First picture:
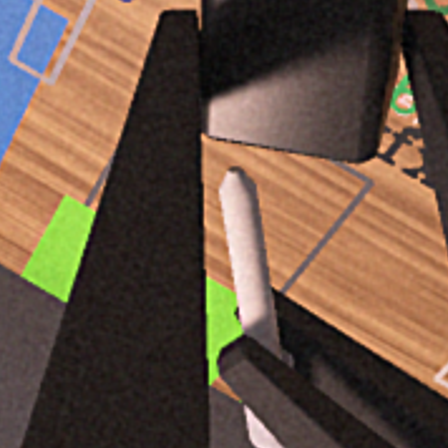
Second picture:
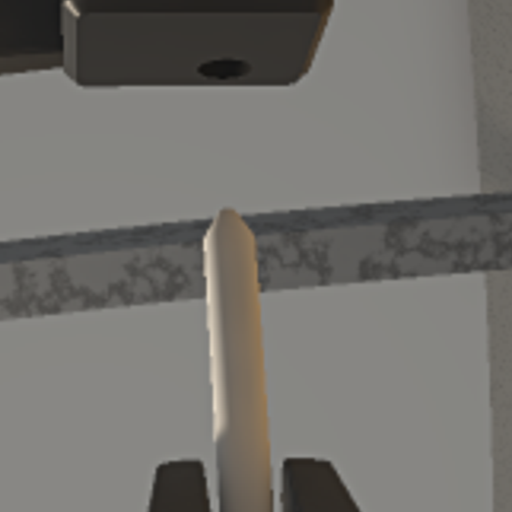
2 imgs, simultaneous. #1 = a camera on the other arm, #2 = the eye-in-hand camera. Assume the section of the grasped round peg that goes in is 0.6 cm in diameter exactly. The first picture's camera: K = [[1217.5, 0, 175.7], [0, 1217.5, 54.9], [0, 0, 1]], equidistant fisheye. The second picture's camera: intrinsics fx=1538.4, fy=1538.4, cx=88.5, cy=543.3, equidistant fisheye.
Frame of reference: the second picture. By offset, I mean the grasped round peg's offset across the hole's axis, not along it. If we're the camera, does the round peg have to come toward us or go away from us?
toward us
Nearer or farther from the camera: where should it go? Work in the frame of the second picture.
nearer
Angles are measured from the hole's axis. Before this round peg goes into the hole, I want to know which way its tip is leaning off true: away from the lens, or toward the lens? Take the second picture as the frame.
Away from the lens
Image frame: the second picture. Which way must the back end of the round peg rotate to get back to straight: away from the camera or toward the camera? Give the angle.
Away from the camera, 11°
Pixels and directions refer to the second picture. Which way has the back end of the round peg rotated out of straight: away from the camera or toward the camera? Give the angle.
Toward the camera, 11°
